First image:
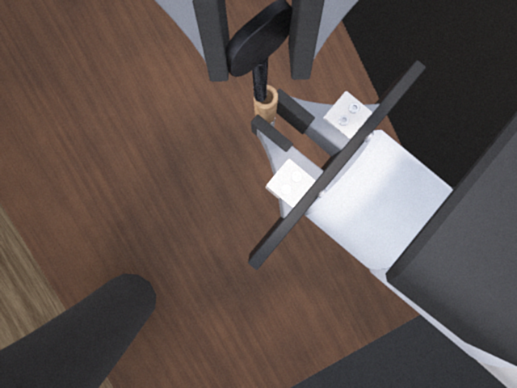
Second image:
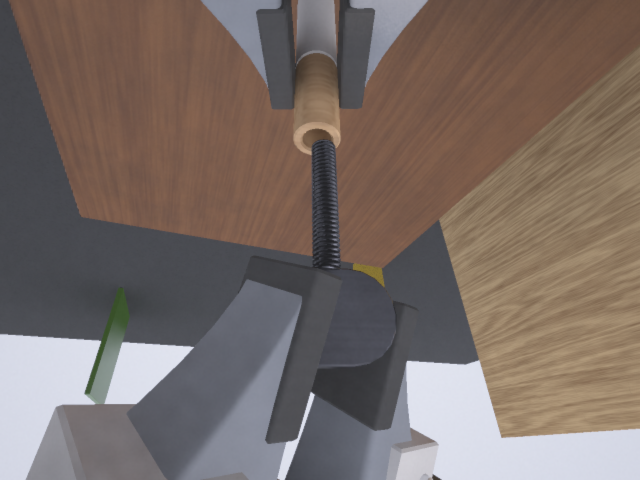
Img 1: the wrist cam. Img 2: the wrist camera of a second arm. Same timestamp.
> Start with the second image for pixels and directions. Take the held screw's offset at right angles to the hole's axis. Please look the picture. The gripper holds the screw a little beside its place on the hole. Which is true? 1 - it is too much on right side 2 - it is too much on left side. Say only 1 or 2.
1

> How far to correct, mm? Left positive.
2 mm

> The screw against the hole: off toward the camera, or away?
away
